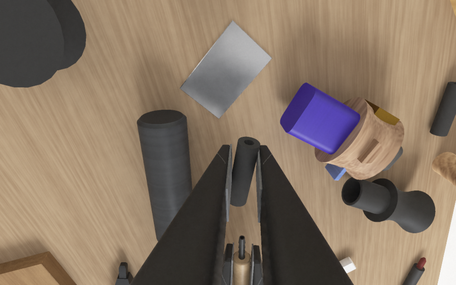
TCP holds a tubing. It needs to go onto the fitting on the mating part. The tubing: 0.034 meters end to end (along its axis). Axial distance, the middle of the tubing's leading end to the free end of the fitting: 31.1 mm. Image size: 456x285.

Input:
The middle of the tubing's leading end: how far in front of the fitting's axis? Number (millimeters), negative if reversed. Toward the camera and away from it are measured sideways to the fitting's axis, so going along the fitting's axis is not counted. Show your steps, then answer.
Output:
Leading end at [236, 200], fitting at [242, 237]
Gap along the axis ≈ 31.1 mm
Pushed straight on, it lands at [236, 241]
Its miss has a component of 4.4 px toward the viewer
Scale that way ≈ 1.4 px/mm
Offset = 4.4 / 1.4 = 3.1 mm
Final answer: +3.1
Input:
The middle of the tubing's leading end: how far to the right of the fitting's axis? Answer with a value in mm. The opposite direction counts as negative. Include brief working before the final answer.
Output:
Leading end at [236, 200], fitting at [242, 237]
Gap along the axis ≈ 31.1 mm
Pushed straight on, it lands at [236, 241]
Its miss has a component of 5.3 px to the left
Scale that way ≈ 1.75 px/mm
Offset = 5.3 / 1.75 = 3.0 mm
Final answer: -3.0
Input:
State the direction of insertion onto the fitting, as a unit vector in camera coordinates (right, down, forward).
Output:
[0.01, 0.86, 0.51]
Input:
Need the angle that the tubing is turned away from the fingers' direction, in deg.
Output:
89
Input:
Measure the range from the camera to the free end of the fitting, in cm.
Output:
16.4 cm
